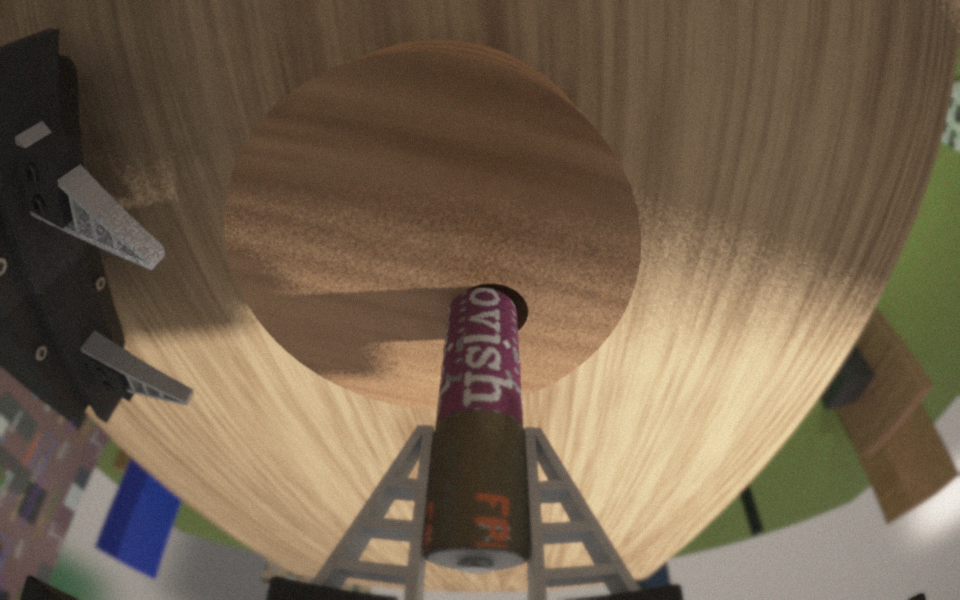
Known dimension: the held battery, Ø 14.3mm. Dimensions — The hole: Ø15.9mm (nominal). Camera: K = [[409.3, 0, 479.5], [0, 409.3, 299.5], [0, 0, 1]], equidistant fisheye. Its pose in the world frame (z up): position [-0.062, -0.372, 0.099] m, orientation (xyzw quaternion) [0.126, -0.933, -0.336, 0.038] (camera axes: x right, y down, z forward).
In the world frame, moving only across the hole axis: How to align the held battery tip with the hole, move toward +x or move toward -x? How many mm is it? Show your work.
Move to the right ≈ 1.7 mm, along [-0.96, -0.27, 0.00]
Move away from the viewer ≈ 0.2 mm, along [-0.27, 0.96, 0.00]
x: 1.7 × -0.96 + 0.2 × -0.27 = -1.7 mm
Final answer: -x, 1.7 mm
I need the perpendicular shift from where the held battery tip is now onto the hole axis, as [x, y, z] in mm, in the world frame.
[-1.7, -0.3, 0.0]
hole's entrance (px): (490, 313)
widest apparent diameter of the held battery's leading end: 68 px
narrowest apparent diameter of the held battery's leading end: 51 px
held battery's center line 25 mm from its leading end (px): (479, 413)
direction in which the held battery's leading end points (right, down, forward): [0.02, -0.64, 0.77]
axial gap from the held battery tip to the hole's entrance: 0.2 mm
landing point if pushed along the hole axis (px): (482, 313)
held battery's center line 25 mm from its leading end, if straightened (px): (480, 413)
